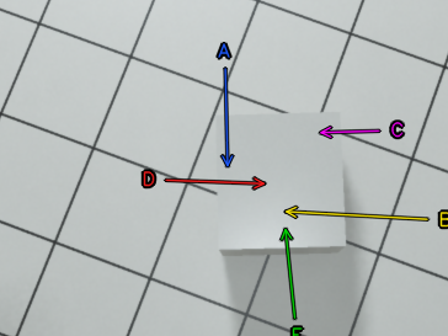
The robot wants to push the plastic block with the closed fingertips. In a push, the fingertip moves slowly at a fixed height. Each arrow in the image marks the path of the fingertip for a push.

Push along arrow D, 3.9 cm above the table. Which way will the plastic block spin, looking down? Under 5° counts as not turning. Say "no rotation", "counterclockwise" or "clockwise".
no rotation
